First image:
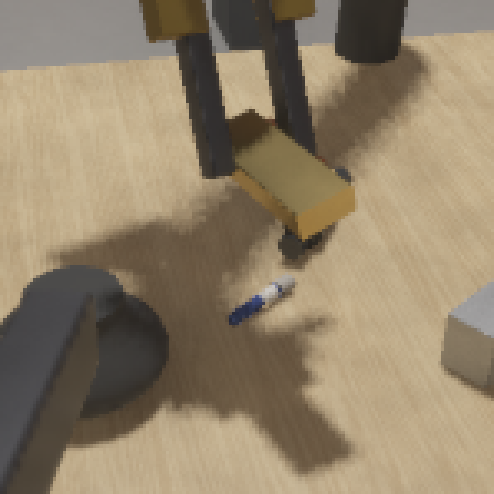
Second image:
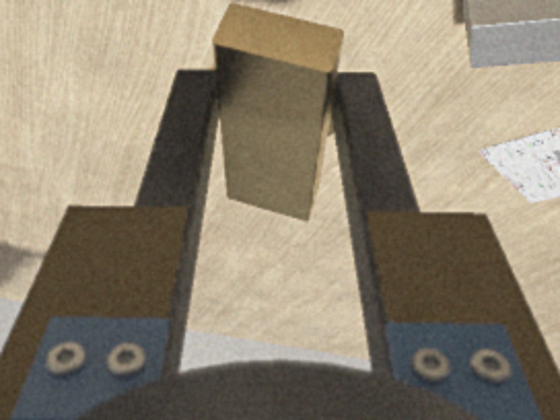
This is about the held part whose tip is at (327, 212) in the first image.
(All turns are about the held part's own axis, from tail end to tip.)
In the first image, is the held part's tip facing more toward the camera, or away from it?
toward

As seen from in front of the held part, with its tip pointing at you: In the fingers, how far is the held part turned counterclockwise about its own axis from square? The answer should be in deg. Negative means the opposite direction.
17
